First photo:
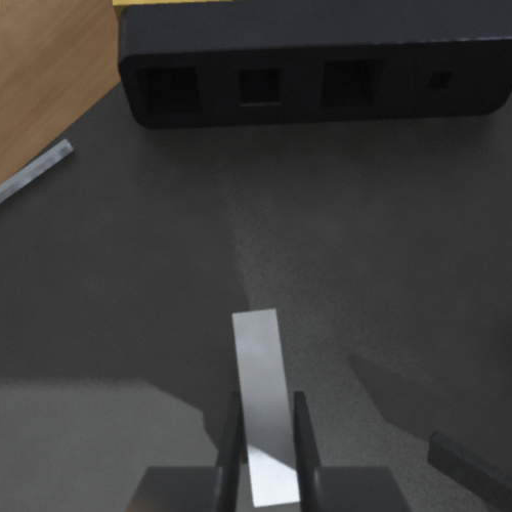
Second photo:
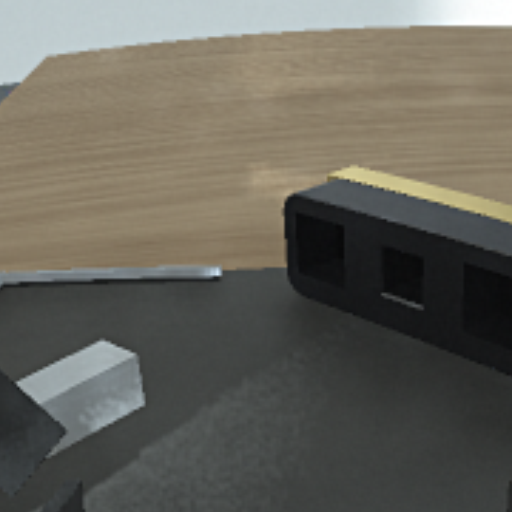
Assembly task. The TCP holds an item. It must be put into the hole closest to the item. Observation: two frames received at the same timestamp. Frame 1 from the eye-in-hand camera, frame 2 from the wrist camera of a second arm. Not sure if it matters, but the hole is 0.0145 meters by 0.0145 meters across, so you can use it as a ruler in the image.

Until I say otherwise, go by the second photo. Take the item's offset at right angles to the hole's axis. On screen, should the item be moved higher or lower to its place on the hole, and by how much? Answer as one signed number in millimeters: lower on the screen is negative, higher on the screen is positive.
-6.5 mm
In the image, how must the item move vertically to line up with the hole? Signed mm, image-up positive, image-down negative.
-6.5 mm
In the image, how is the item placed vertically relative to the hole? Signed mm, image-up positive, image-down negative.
+6.5 mm
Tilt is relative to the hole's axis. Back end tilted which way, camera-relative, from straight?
Toward the camera.
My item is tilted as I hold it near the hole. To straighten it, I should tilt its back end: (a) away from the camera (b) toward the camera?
a
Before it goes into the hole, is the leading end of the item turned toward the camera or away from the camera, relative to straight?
away
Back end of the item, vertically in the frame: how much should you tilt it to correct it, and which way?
2°, up
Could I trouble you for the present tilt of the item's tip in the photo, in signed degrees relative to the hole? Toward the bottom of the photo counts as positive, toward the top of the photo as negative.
-2°
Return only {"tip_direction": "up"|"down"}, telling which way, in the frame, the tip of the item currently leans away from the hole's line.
{"tip_direction": "up"}
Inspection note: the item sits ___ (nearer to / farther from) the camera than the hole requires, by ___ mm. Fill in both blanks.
Farther from, 3.3 mm
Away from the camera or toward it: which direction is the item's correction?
Toward the camera.
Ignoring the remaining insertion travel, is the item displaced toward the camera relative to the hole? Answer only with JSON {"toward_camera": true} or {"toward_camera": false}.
{"toward_camera": false}
